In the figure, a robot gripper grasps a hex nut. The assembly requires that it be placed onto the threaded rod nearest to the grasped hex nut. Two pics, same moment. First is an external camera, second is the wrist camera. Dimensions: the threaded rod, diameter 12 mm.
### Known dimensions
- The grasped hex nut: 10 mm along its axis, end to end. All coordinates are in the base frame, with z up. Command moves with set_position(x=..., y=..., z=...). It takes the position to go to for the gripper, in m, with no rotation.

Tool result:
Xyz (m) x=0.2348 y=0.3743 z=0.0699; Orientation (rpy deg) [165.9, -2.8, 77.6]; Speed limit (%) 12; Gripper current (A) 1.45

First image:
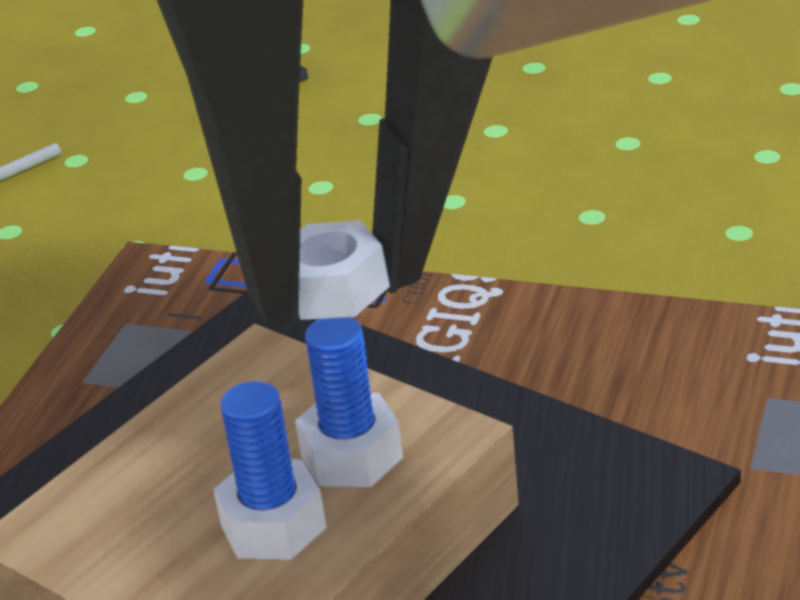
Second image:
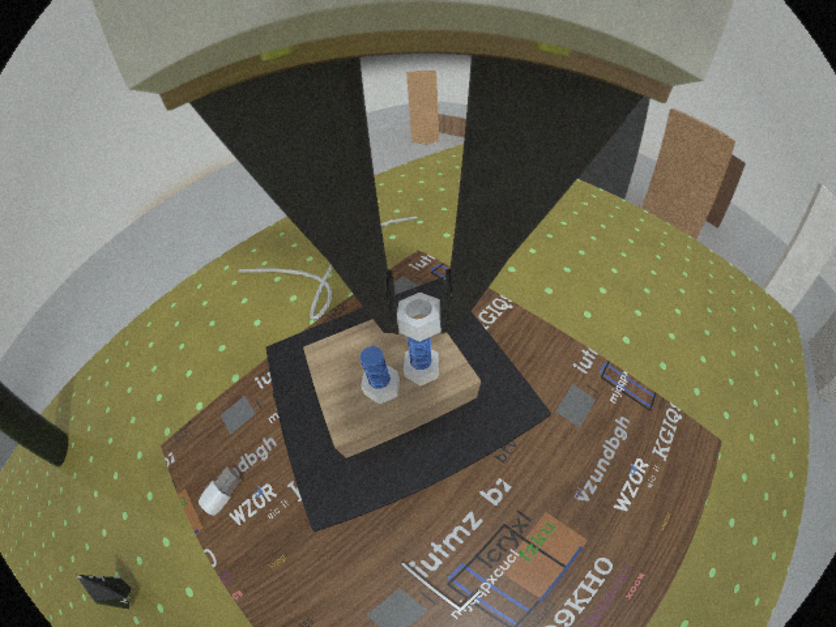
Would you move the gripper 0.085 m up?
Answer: set_position(x=0.2348, y=0.3743, z=0.1549)

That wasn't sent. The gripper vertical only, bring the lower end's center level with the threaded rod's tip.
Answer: set_position(x=0.2348, y=0.3743, z=0.0606)
